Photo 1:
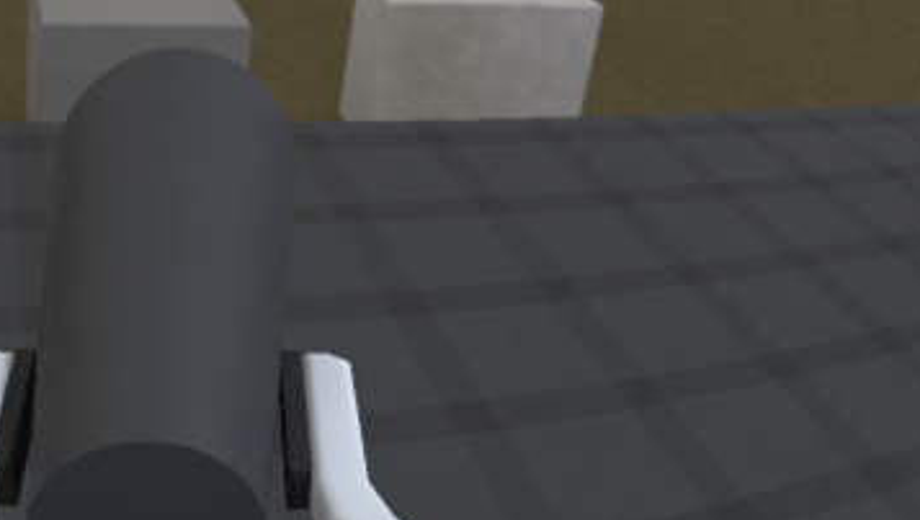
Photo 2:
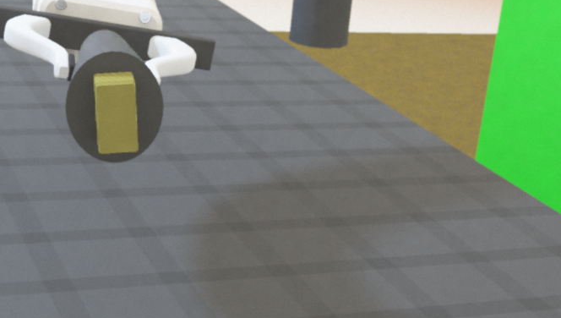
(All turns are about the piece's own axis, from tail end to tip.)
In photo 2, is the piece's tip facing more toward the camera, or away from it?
Toward
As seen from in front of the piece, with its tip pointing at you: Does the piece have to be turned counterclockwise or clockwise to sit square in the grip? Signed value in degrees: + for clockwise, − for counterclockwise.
12.4
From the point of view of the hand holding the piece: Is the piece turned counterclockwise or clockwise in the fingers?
Clockwise
